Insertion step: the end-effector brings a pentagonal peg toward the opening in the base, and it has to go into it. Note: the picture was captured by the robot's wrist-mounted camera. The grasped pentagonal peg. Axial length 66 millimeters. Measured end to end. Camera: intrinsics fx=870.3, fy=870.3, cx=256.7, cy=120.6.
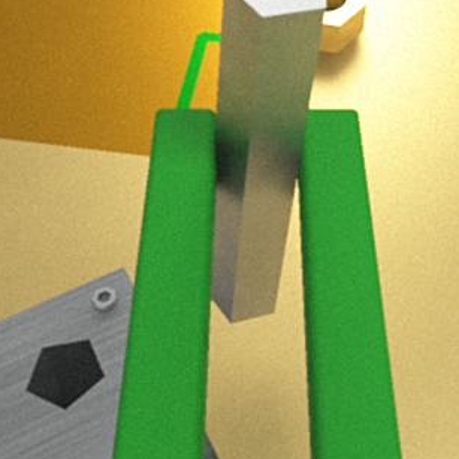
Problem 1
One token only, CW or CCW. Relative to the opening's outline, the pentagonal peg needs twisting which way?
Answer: CCW
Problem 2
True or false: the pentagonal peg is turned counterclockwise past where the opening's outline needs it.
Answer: False
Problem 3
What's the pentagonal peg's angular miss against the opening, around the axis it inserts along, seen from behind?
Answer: 26.8 degrees clockwise
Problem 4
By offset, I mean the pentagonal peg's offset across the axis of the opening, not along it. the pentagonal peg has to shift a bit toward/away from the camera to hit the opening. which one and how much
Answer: toward, 4 mm
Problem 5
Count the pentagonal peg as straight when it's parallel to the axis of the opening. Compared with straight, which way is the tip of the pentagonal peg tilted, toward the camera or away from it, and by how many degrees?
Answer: Away from the camera, 4.6°
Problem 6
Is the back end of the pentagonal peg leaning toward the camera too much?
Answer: Yes
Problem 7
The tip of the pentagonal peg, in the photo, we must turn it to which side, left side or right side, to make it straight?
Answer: right
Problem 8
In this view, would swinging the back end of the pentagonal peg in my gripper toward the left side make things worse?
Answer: No
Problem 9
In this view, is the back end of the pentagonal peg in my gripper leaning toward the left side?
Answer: No
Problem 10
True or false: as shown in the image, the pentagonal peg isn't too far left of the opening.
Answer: True
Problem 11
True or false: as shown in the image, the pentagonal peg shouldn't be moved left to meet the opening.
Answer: False
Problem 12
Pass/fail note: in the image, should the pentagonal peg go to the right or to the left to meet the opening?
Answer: To the left
